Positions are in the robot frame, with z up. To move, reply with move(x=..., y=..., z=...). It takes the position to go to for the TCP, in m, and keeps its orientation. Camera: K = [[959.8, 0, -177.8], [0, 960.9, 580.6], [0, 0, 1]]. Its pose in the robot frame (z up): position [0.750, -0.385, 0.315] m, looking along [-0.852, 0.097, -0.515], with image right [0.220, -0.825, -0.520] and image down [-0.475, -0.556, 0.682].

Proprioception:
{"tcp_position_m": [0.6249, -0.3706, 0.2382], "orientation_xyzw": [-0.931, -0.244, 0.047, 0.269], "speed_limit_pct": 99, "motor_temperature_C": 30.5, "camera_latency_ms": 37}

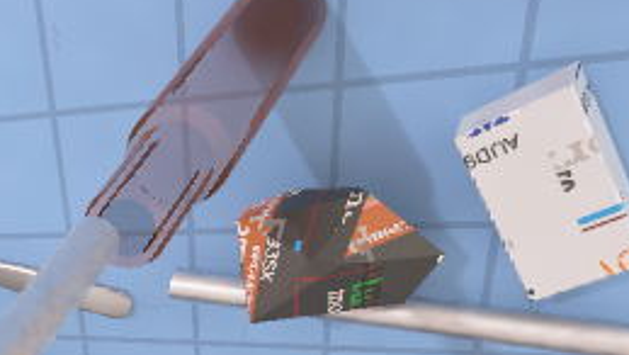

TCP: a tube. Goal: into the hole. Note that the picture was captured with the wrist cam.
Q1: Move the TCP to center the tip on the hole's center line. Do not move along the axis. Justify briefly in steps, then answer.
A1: Now at [0.6249, -0.3706, 0.2382]
Move by [-0.0017, -0.0036, 0.0000]
x: 0.6249 - 0.0017 = 0.6232
y: -0.3706 - 0.0036 = -0.3742
z: 0.2382 + 0.0000 = 0.2382
Final answer: move(x=0.6232, y=-0.3742, z=0.2382)
